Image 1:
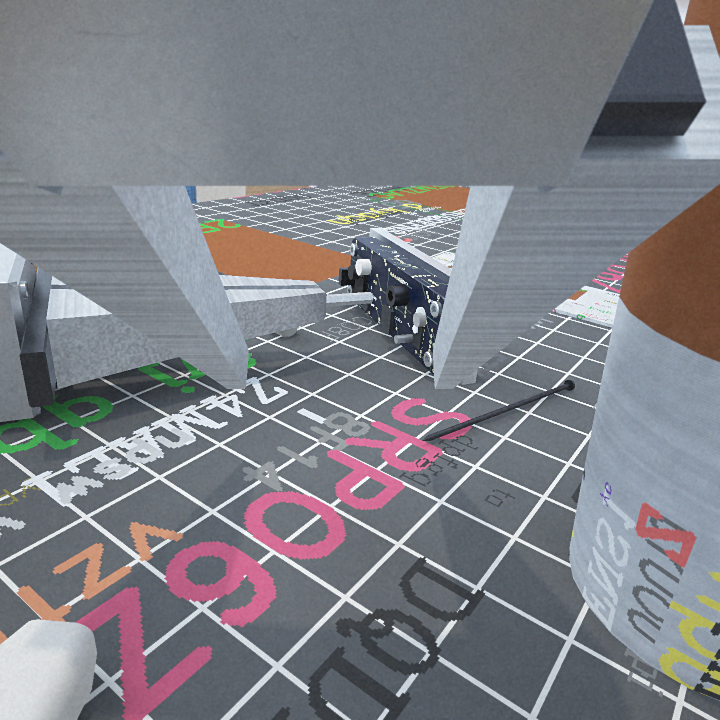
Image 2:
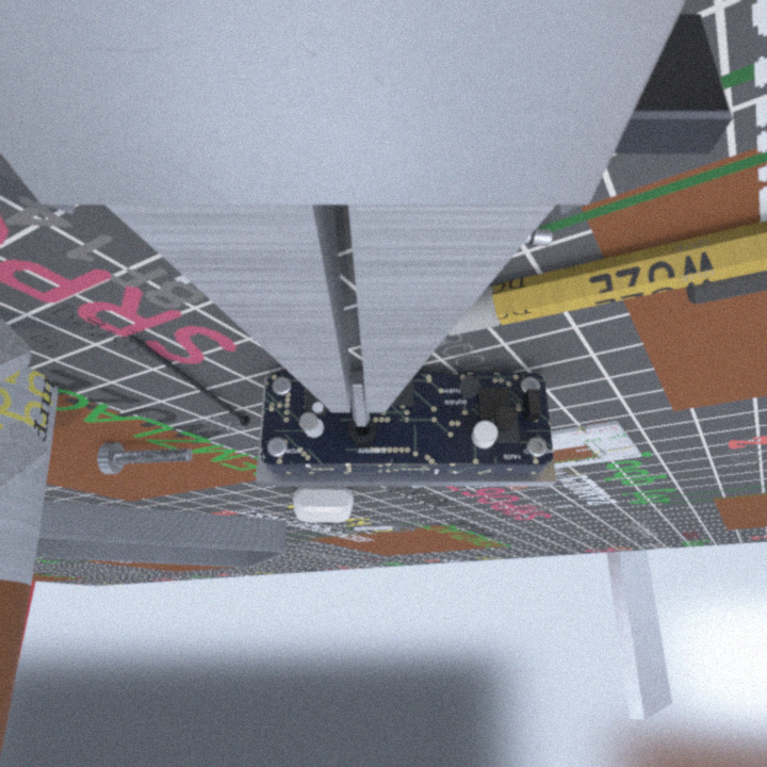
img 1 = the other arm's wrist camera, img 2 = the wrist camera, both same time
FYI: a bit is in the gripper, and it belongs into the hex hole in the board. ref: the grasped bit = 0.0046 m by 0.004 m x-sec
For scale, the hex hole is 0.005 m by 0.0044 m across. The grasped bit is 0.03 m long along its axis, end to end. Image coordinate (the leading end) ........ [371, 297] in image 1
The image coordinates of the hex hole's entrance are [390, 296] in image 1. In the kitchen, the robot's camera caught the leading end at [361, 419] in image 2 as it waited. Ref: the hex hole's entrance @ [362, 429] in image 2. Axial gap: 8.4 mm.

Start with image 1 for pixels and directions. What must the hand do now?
It's lined up and straight, so slide it straight in.
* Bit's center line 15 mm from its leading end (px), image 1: [336, 300]
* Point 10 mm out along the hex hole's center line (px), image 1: [367, 297]
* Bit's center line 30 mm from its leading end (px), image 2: [357, 379]
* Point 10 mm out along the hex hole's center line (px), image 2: [361, 418]
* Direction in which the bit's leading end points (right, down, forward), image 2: [0.00, 0.39, 0.92]
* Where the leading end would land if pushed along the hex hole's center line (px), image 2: [362, 429]
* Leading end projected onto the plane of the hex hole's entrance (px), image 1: [390, 296]
